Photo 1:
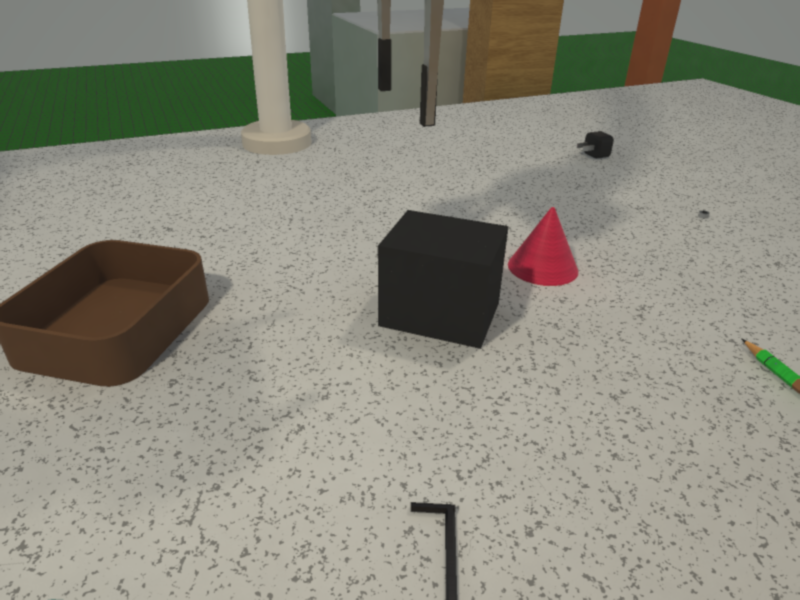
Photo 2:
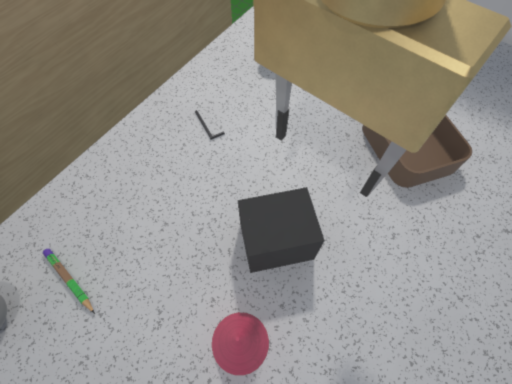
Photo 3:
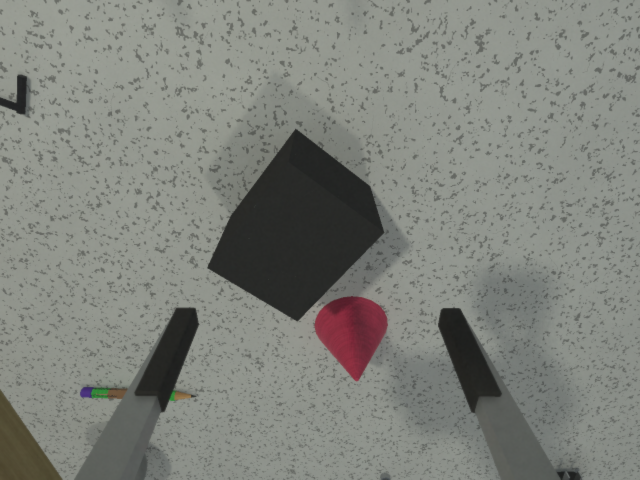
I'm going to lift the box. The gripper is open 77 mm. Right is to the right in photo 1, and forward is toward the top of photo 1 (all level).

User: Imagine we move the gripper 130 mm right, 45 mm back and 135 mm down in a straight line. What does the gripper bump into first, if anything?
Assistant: The box
